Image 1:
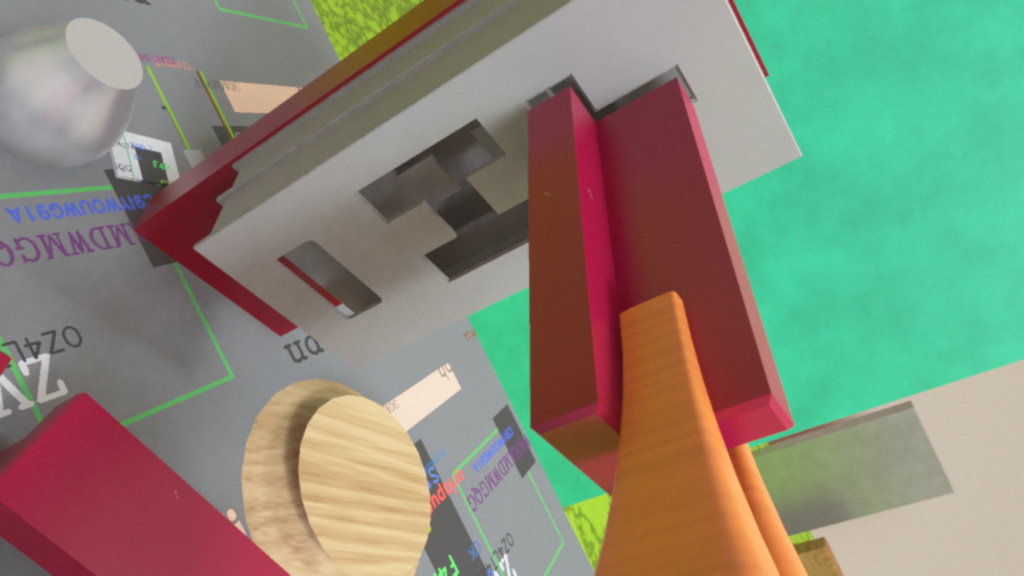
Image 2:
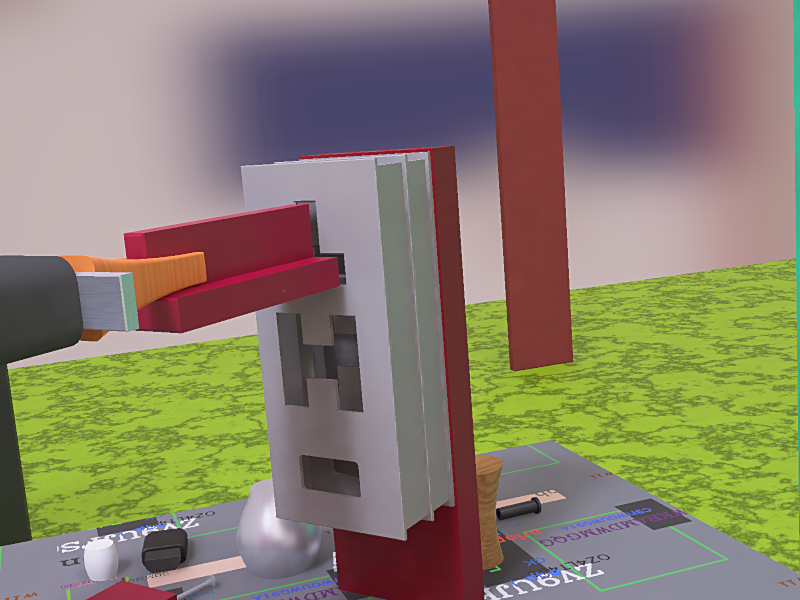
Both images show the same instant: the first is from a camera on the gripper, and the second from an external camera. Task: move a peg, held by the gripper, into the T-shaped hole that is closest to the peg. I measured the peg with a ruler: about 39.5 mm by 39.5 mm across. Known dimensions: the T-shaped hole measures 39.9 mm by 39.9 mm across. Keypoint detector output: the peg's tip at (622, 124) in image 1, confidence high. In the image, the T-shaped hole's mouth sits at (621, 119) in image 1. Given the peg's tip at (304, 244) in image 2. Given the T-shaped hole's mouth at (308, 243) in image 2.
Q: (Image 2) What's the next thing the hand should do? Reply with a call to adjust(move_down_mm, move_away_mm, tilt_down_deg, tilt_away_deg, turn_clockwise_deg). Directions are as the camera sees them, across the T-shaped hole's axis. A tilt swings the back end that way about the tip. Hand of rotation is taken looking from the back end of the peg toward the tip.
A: adjust(-0.2, -0.1, 0, 0, 0)
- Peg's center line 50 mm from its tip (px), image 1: (642, 238)
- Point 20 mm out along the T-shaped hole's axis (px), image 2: (282, 249)
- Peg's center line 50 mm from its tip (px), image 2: (236, 260)
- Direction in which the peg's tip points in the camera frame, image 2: [0.53, -0.18, 0.83]
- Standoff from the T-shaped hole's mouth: 2.8 mm
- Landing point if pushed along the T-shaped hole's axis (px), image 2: (308, 244)
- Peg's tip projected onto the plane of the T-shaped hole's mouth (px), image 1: (621, 119)
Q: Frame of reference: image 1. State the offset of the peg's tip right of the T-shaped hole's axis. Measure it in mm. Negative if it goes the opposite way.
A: -0.2
